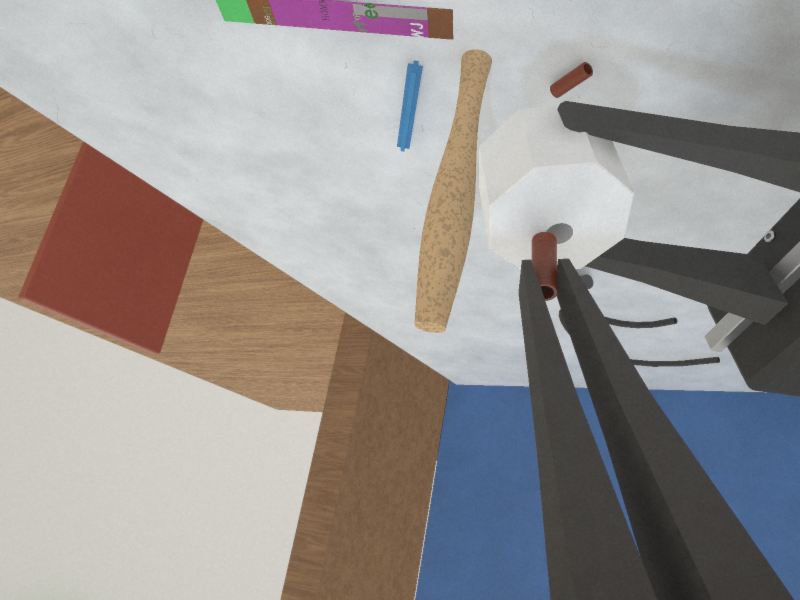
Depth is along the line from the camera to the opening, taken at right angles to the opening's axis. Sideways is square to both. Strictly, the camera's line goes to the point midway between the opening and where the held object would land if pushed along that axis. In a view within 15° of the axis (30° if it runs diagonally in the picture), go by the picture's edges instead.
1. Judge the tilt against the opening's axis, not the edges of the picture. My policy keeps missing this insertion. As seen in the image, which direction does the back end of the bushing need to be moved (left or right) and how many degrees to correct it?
Right, 9.0 degrees

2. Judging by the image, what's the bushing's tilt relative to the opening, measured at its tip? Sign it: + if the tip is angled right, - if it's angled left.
9.0°

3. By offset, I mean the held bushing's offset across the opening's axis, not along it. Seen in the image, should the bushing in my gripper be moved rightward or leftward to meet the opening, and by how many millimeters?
Rightward, 4.9 mm

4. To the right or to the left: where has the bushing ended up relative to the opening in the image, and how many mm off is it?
To the left, 4.9 mm
